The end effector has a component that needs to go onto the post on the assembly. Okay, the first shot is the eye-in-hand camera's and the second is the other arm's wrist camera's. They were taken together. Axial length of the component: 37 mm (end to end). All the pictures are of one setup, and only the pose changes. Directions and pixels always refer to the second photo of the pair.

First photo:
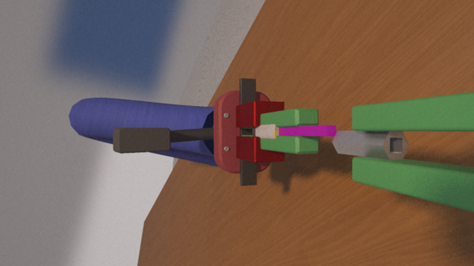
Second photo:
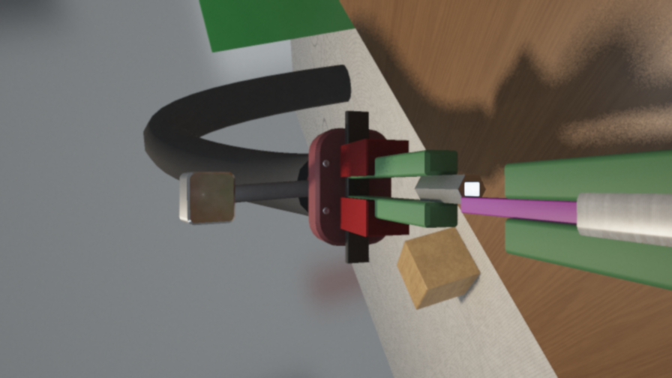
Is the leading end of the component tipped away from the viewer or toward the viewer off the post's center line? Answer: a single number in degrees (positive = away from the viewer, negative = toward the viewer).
2

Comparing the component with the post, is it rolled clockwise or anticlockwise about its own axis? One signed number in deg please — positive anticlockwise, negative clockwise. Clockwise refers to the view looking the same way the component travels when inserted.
0
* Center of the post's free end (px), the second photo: (467, 204)

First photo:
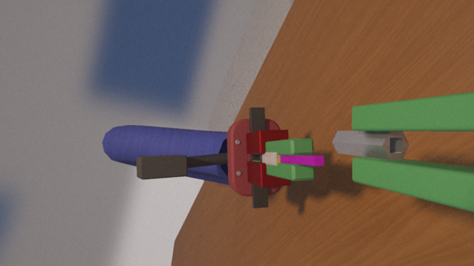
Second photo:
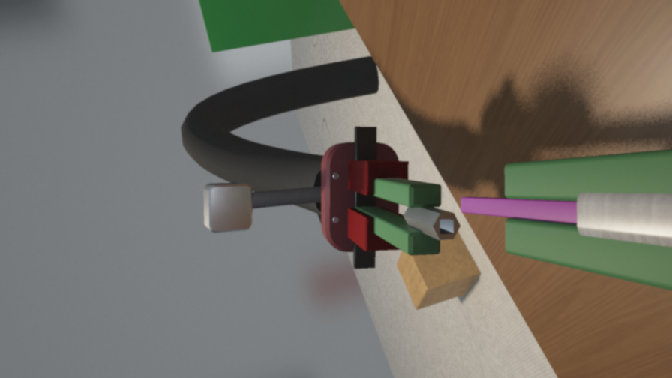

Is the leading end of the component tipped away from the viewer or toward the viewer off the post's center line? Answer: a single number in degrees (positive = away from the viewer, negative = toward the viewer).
-3

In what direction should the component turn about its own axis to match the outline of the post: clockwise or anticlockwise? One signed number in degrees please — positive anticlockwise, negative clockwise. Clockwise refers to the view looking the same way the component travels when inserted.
0
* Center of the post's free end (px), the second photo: (467, 204)

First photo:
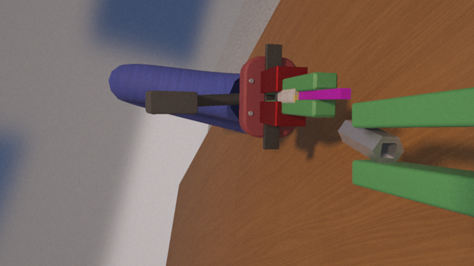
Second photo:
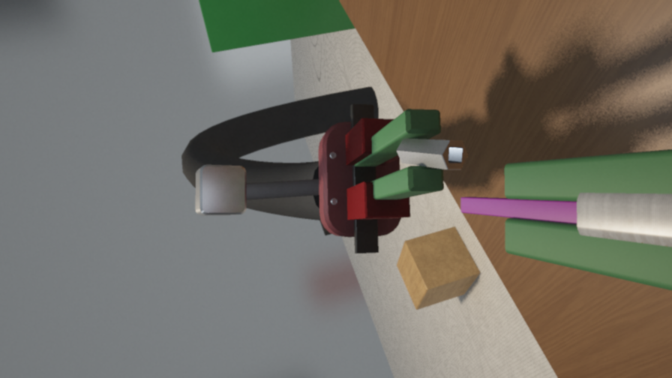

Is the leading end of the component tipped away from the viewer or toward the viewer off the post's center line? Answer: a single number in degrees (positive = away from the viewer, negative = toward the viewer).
7

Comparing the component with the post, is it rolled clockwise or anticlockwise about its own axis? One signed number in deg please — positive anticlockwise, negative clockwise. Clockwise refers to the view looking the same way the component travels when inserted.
0
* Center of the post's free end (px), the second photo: (467, 204)

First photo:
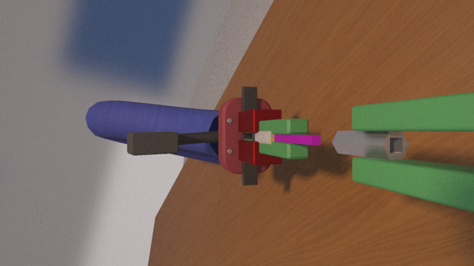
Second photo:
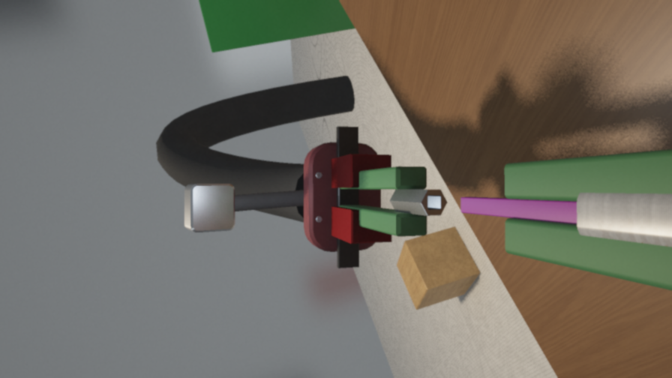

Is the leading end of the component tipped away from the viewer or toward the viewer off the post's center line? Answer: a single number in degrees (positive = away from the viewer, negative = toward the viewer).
0

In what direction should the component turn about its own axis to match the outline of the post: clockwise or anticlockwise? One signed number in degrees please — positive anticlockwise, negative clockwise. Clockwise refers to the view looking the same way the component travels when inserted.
0
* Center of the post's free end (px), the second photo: (467, 204)

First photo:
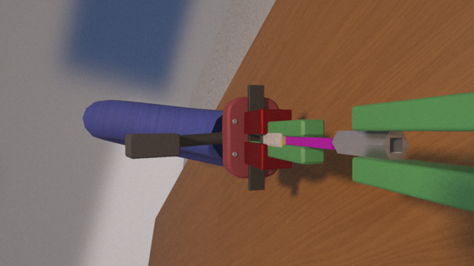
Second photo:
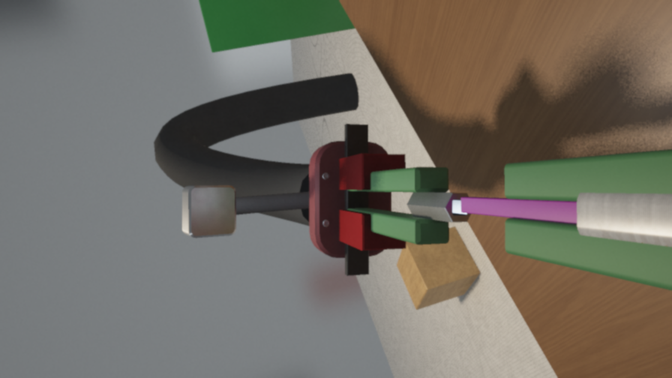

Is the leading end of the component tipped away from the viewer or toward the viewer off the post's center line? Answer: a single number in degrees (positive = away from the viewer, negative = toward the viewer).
0

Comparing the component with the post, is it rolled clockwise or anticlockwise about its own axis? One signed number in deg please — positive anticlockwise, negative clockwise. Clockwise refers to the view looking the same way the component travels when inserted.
0
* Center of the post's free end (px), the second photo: (467, 204)

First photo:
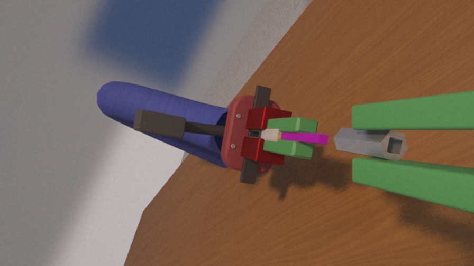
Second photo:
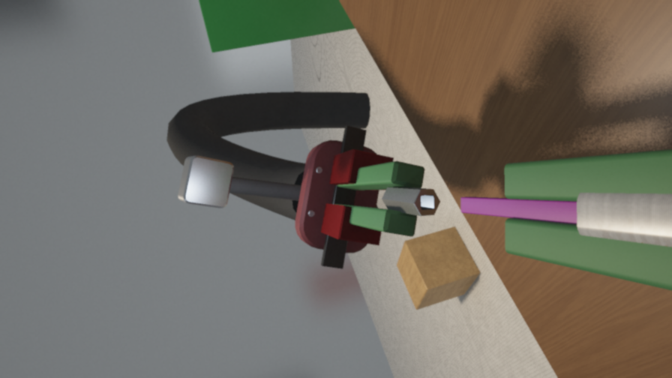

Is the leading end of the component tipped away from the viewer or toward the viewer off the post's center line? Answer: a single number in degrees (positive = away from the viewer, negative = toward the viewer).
2

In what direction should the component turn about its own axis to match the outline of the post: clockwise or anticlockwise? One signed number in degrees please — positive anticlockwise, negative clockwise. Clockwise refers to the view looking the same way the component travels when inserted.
2
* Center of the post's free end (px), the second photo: (467, 204)
